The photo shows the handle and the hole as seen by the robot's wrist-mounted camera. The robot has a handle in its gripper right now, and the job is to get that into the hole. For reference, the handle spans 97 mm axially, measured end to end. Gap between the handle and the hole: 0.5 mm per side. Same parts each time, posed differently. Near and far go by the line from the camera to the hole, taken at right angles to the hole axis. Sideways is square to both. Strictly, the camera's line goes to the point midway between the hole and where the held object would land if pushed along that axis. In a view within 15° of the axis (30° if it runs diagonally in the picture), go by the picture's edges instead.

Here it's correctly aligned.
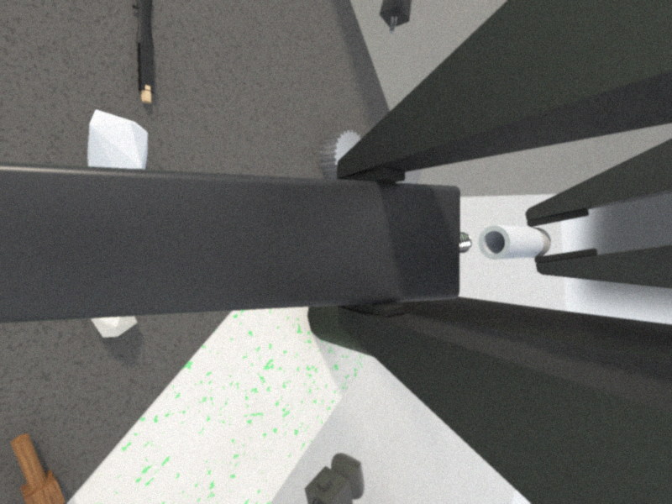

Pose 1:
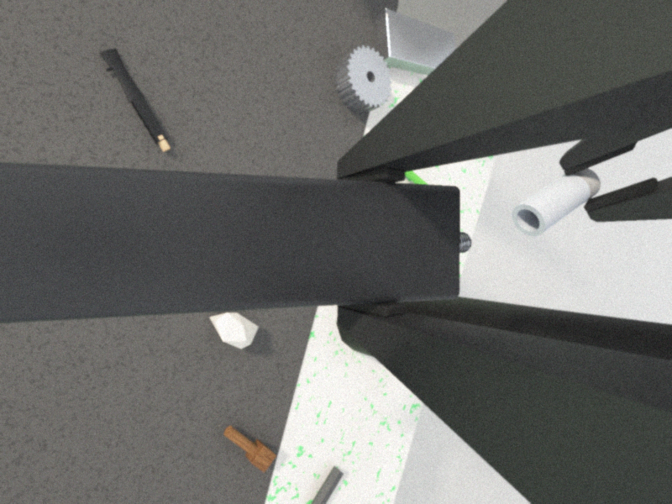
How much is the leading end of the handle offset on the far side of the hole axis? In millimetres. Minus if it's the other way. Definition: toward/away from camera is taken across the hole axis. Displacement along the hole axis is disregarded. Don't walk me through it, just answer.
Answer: 3
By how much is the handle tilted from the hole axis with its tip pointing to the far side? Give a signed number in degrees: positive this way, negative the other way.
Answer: 26
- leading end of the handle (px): [463, 242]
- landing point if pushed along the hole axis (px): [510, 210]
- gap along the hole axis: 19 mm

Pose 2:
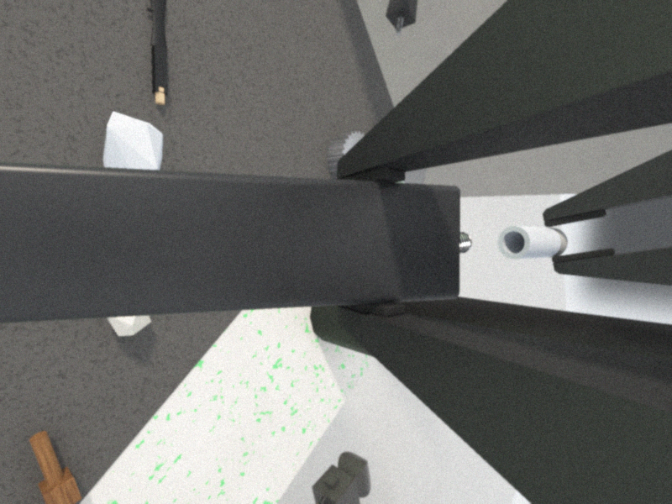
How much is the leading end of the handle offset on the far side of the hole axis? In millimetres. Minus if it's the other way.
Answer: 2
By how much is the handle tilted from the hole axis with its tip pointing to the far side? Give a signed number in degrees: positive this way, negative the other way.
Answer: 0
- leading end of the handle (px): [463, 242]
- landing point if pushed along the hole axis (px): [507, 242]
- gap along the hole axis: 22 mm

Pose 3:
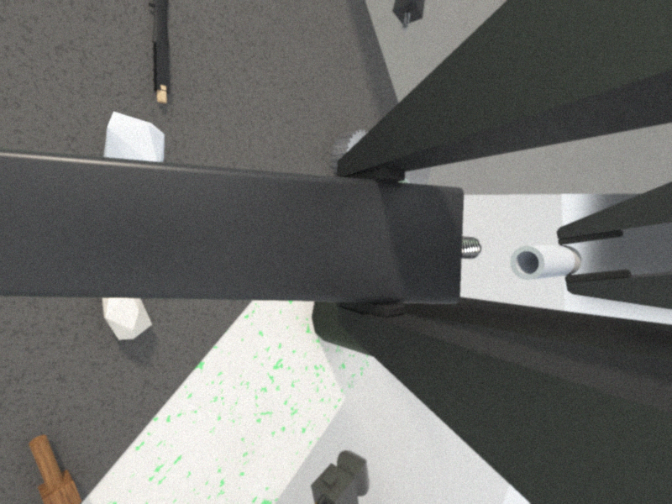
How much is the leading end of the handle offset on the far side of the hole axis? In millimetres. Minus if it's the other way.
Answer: 2
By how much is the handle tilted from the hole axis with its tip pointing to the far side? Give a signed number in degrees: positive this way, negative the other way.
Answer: -5
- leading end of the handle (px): [472, 248]
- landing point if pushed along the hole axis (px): [518, 247]
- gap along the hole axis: 23 mm

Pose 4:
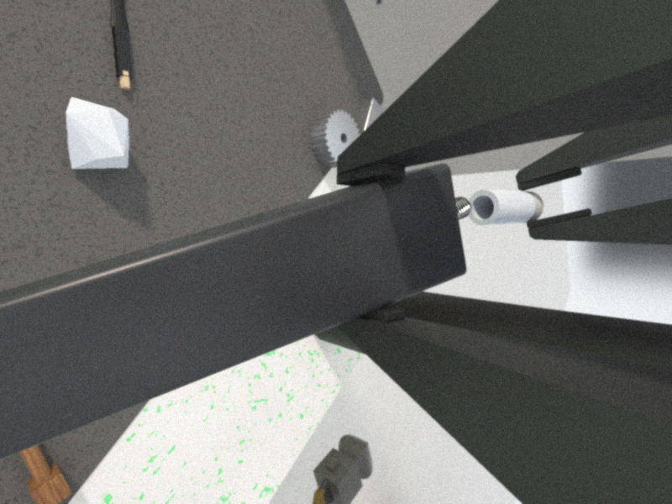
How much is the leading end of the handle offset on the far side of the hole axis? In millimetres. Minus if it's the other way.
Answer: 0
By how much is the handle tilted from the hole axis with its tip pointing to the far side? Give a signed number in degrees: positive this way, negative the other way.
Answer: 0
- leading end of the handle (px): [462, 206]
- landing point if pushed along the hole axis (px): [483, 206]
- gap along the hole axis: 9 mm
